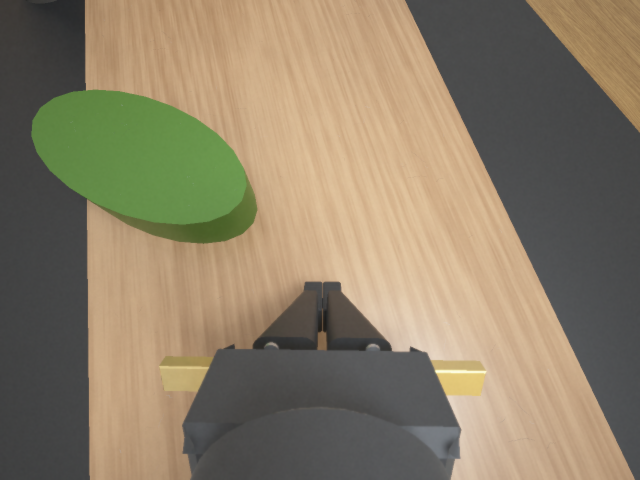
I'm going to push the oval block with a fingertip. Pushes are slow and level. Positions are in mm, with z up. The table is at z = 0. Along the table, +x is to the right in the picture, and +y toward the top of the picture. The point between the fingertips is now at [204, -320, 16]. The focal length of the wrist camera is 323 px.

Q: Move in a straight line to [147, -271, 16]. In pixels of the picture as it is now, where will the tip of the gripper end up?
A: [224, 208]

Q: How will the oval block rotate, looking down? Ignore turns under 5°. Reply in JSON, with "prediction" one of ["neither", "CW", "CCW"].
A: {"prediction": "neither"}

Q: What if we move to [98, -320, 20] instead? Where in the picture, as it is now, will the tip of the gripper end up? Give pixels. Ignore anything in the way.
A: [118, 290]

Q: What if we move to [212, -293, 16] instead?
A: [336, 244]

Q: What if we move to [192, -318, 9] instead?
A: [300, 291]
